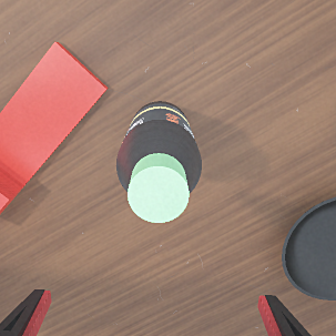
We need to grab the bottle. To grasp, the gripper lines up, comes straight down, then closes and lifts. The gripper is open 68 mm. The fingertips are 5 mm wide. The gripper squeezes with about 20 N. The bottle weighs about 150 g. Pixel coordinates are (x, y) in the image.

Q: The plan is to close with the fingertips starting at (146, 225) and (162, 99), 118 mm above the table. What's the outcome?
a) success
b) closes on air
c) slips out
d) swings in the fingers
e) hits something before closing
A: a
